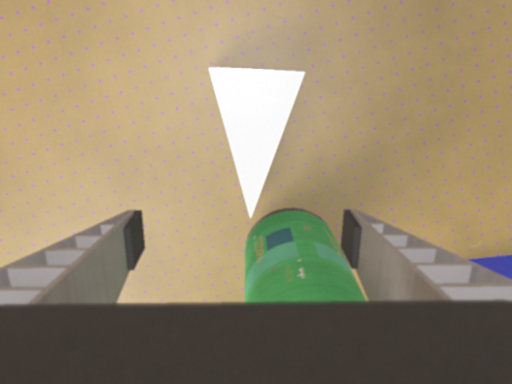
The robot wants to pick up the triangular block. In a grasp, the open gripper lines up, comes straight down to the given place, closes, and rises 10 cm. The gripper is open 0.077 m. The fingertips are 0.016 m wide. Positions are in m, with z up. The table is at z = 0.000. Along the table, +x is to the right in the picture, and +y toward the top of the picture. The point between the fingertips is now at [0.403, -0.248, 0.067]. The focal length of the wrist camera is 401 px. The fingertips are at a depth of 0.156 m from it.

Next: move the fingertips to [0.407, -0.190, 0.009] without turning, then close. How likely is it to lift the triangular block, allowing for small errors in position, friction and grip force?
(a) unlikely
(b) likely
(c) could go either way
b

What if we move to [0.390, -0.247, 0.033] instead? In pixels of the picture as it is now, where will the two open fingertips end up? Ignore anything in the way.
[131, 195] and [296, 195]

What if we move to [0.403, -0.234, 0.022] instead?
[163, 164] and [322, 164]

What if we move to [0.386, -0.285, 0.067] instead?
[111, 310] and [296, 309]

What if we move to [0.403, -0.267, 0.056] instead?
[153, 258] and [333, 257]
